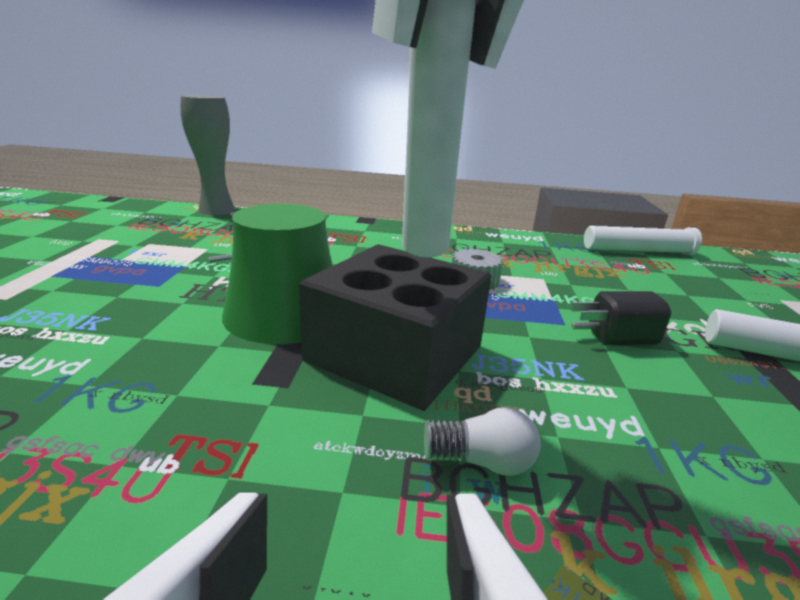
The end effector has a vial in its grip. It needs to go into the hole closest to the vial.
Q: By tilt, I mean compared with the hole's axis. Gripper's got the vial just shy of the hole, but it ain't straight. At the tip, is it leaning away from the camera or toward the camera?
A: Away

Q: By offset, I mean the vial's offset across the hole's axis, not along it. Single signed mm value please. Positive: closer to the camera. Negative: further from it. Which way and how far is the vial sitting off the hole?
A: 1.9

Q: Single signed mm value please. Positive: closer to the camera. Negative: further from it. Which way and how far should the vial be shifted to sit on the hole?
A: -1.9

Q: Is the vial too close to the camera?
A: Yes.

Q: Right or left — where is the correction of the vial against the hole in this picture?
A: Left

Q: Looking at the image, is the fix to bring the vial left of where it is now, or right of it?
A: The fix is to bring it left.
